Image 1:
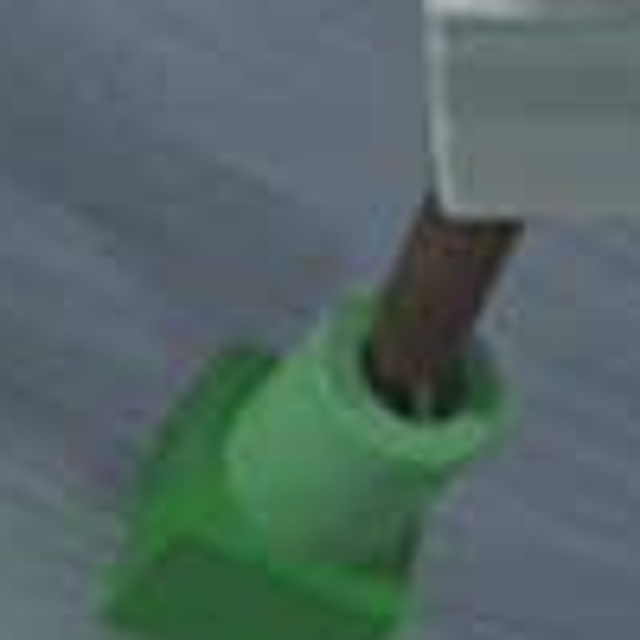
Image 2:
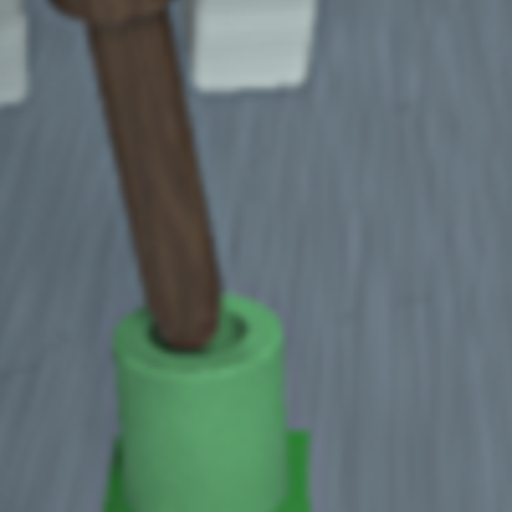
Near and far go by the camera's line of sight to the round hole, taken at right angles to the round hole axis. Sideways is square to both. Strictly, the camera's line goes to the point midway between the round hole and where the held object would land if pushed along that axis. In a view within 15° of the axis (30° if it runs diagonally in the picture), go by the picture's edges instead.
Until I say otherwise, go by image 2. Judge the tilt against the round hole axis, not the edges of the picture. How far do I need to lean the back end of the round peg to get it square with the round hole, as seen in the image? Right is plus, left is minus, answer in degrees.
6°

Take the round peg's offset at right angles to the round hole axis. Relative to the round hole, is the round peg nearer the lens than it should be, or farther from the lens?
Nearer

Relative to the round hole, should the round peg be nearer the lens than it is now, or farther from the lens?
Farther

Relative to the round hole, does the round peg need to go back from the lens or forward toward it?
Back from the lens, 1 mm.

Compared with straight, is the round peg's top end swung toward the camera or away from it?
The top end is swung toward the camera.
